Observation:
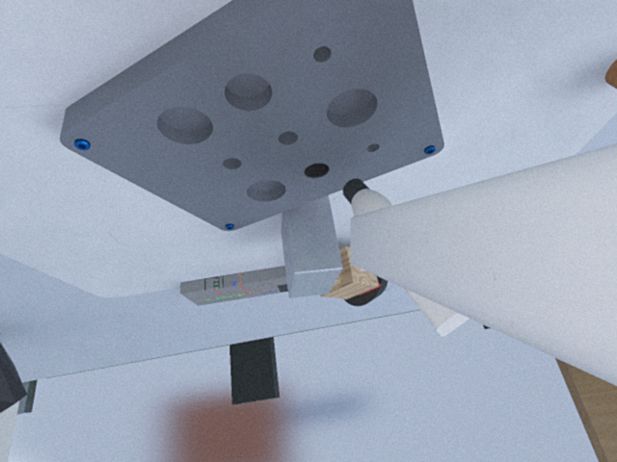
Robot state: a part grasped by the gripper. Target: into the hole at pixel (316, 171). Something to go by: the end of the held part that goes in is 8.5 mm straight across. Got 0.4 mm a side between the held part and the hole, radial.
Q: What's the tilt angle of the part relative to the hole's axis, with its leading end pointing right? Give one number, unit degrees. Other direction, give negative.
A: -19

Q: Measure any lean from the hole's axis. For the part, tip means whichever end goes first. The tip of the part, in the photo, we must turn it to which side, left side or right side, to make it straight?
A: right

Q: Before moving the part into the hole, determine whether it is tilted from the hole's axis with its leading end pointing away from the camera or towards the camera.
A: away

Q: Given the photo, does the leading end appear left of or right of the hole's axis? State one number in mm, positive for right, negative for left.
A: 11.5

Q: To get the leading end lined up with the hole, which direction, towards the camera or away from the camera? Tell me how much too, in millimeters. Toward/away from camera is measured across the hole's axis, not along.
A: 1.6 mm away

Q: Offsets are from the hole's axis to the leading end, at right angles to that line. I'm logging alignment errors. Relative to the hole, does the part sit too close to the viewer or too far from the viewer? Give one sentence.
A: It sits too close to the viewer.

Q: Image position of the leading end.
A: x=352, y=187

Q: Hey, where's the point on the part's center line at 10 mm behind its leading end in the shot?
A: x=366, y=204

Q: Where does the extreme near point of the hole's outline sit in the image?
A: x=314, y=164

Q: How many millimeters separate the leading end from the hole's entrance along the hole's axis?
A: 11.5 mm

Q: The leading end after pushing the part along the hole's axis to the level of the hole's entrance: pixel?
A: x=346, y=161
